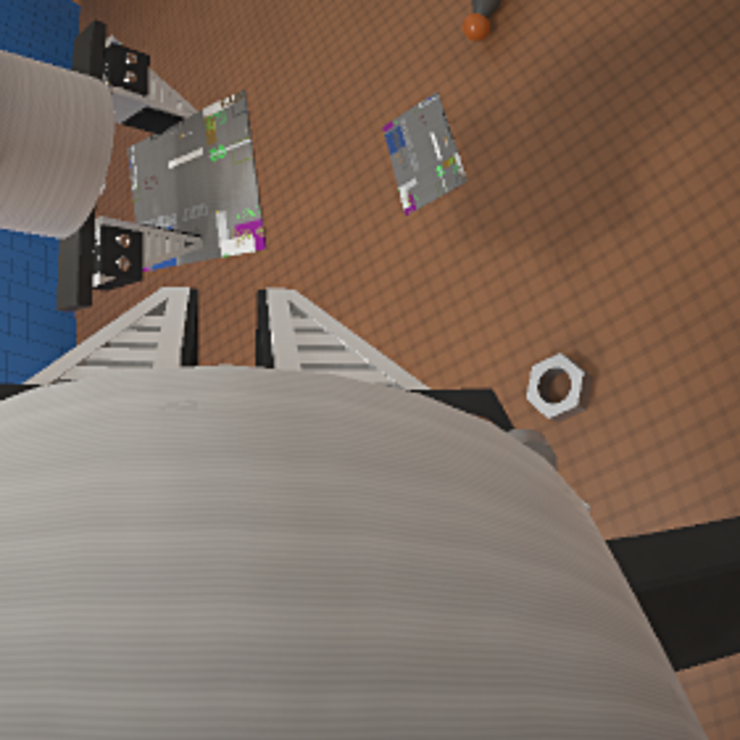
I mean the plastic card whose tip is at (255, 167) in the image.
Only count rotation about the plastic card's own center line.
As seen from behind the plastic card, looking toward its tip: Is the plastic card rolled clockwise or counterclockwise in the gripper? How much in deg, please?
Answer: Clockwise, 12°
